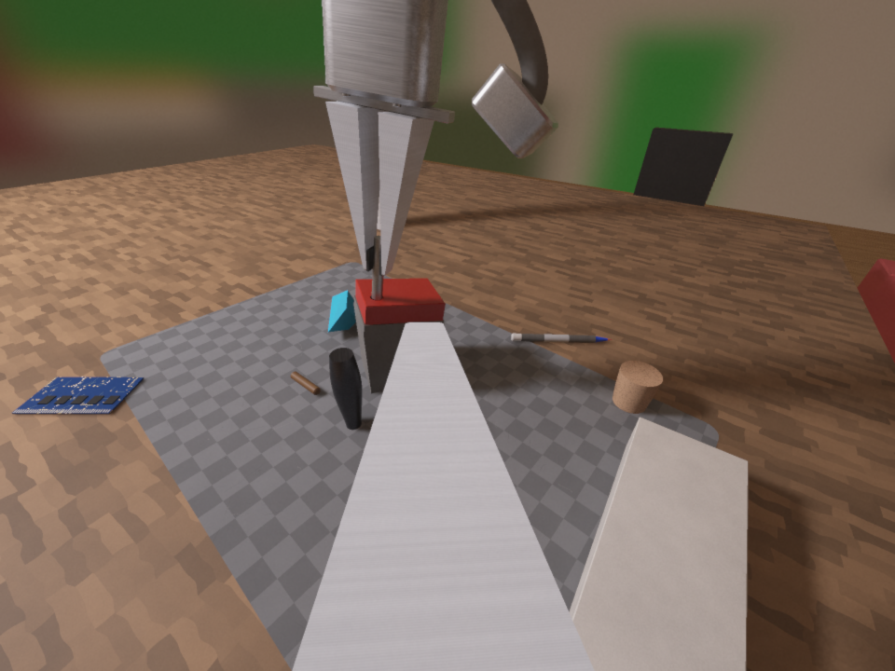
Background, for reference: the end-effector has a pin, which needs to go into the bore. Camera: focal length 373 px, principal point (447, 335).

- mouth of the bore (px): (377, 297)
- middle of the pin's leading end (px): (377, 297)
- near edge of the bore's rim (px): (376, 300)
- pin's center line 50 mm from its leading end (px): (380, 239)
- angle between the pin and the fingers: 4°
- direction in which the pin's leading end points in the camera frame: [-0.15, 0.84, 0.53]
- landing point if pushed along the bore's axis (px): (377, 297)
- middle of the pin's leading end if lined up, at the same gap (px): (377, 297)
